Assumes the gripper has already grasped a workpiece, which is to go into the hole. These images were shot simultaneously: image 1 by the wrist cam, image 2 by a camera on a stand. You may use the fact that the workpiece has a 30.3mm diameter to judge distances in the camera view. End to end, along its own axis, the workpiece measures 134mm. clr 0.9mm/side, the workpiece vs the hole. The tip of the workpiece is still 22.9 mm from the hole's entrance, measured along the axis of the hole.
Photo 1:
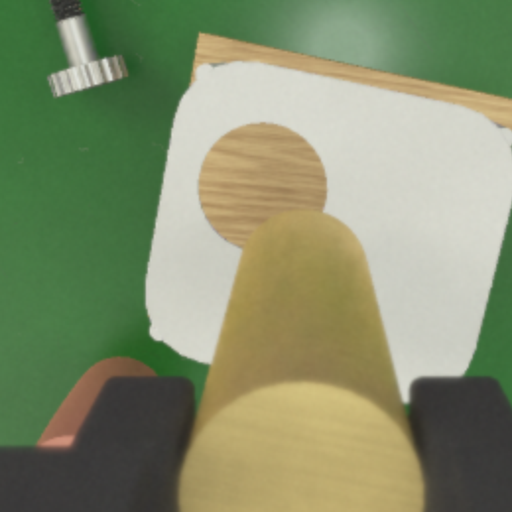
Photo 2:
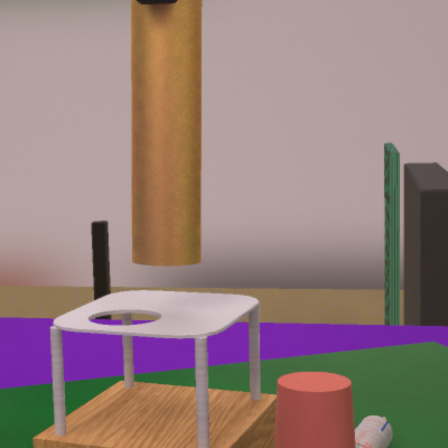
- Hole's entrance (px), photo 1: (262, 188)
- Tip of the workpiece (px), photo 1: (303, 274)
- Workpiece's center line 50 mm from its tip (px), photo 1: (302, 328)
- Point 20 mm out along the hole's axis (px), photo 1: (256, 198)
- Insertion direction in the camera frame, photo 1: [0.03, -0.25, 0.97]
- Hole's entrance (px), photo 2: (124, 317)
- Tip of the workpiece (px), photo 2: (166, 261)
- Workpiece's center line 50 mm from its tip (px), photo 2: (166, 147)
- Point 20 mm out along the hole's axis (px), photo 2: (123, 271)
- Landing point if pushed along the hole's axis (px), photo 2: (167, 312)
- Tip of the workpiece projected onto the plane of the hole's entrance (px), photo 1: (306, 257)
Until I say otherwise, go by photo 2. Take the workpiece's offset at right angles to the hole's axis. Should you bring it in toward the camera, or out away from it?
In toward the camera
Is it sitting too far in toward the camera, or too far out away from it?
Too far out away from it
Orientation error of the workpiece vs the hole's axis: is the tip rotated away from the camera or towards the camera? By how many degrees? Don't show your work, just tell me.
Towards, 1°
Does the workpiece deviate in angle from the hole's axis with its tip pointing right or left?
Left
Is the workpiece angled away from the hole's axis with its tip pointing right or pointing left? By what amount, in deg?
Left, 2°
